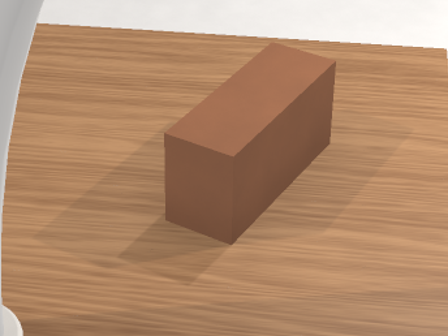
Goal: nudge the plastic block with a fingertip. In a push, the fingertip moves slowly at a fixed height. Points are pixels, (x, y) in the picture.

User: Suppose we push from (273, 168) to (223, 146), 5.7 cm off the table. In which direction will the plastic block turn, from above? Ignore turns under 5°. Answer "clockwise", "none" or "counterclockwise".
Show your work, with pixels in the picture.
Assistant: In the picture, it goes mostly left.
The center of mass is at (252, 138). Projected to the push's height, it's at (253, 117).
The push's line passes below the center of mass.
Pushing left, below the center of mass, turns it clockwise.
Answer: clockwise
